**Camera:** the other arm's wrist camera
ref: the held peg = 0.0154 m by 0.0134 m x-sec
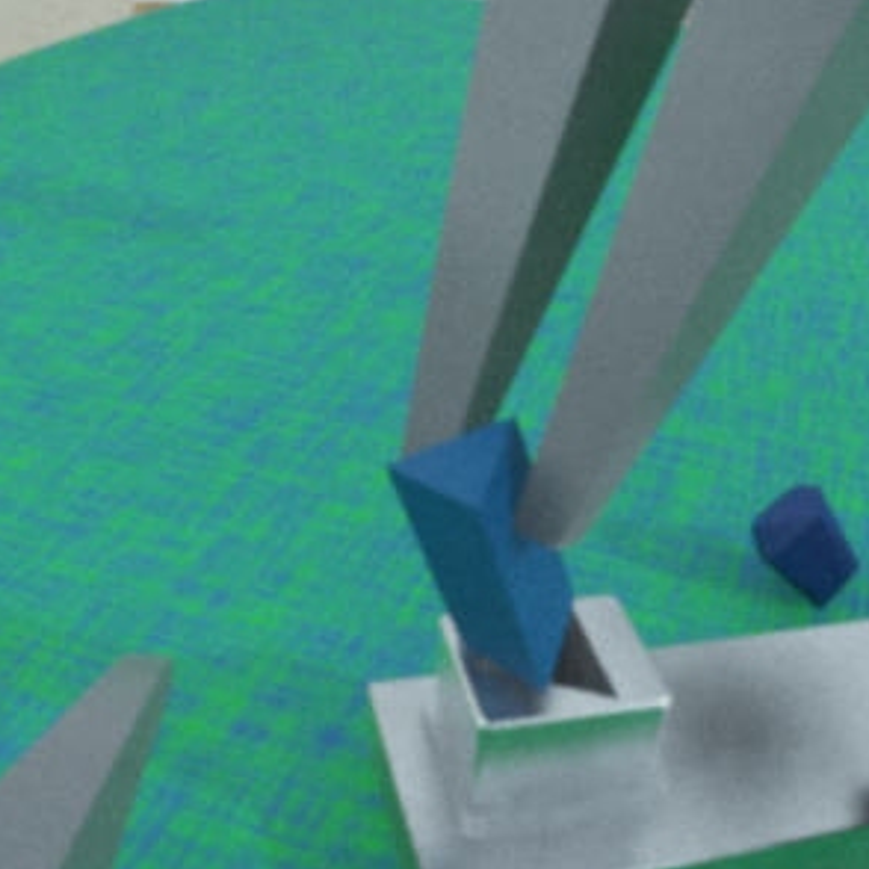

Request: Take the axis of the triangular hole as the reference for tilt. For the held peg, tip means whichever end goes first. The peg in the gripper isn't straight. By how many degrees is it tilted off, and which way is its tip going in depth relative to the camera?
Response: 9°, tip away from the camera
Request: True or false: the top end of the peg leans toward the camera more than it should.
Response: True
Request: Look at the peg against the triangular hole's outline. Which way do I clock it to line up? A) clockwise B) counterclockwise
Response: B
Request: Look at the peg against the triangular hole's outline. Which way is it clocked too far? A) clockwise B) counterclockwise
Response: A
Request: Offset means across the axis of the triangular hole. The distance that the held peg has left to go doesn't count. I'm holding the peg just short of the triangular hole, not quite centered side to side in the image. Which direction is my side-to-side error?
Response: Leftward.
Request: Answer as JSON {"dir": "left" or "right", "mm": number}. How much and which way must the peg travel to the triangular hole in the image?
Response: {"dir": "right", "mm": 4}
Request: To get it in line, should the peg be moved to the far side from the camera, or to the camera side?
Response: To the far side from the camera, 2 mm.
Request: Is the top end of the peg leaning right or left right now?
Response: Left
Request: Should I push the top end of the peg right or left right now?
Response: Right
